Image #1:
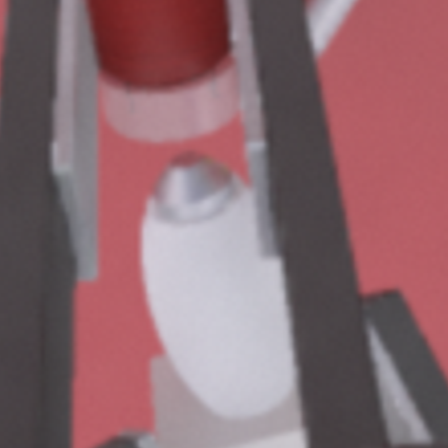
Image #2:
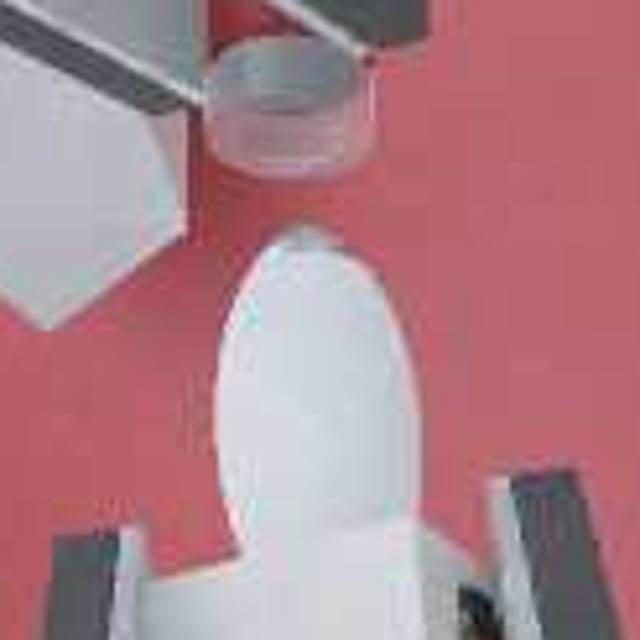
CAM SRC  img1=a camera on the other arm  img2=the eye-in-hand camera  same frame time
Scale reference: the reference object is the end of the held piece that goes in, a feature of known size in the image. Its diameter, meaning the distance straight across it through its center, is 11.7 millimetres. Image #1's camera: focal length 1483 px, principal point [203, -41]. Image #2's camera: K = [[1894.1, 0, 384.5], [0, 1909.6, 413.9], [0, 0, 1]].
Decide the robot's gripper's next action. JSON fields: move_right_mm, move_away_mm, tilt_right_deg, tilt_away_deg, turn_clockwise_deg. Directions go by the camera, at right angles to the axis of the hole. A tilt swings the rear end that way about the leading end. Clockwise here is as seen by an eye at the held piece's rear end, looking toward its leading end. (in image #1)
{"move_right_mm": -0.3, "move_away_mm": -2.9, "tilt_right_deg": -6, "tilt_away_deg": 2, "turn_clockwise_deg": 0}
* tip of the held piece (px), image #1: [185, 160]
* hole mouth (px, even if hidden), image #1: [174, 104]
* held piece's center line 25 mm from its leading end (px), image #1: [224, 302]
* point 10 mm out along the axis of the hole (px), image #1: [184, 165]
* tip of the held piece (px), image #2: [303, 236]
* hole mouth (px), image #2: [290, 137]
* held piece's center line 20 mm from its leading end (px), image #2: [316, 400]
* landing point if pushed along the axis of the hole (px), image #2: [304, 148]
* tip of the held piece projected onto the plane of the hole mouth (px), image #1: [174, 93]
